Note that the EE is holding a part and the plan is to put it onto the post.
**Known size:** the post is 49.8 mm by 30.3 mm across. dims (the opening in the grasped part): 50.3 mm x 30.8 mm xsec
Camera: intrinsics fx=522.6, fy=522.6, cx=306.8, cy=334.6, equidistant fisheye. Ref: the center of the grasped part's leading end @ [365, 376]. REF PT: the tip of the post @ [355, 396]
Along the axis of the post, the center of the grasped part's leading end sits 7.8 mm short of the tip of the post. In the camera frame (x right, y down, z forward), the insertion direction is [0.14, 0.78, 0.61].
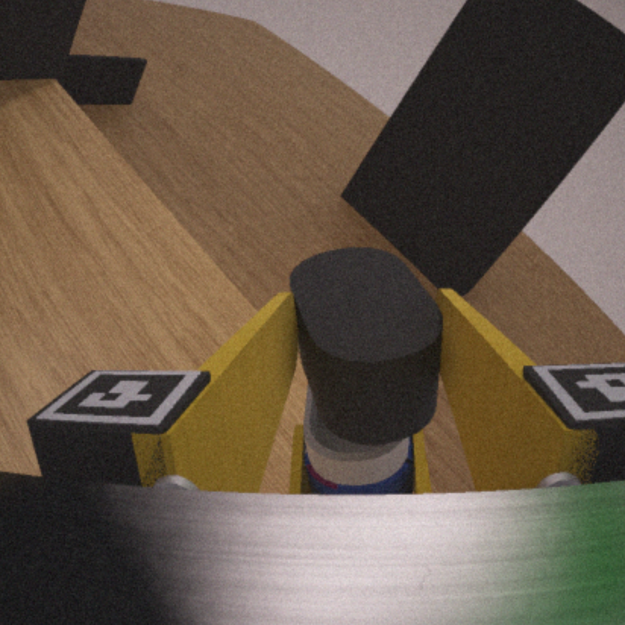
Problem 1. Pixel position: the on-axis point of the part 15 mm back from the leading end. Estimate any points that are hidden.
[363, 336]
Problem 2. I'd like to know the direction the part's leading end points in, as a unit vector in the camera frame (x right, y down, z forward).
[0.10, 0.78, 0.61]
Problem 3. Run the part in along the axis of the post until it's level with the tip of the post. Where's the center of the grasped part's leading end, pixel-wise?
[367, 395]
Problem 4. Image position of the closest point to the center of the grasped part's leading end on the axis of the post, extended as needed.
[353, 377]
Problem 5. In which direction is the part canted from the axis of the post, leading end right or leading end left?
Left
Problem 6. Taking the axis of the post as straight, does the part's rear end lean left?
No
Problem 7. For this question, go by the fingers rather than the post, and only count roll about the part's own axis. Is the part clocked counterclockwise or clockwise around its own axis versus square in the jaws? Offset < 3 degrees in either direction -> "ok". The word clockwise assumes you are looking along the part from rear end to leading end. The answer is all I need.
Counterclockwise
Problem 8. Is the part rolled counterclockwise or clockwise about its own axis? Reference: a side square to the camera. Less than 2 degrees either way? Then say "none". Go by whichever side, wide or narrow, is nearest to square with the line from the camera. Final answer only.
Counterclockwise
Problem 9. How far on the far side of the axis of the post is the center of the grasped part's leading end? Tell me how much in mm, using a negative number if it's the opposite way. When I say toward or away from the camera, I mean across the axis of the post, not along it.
-0.4
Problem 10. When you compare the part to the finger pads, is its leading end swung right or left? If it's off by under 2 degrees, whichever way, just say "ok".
ok
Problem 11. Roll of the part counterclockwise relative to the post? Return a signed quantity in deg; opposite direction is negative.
18
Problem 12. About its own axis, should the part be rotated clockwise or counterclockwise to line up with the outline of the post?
Clockwise
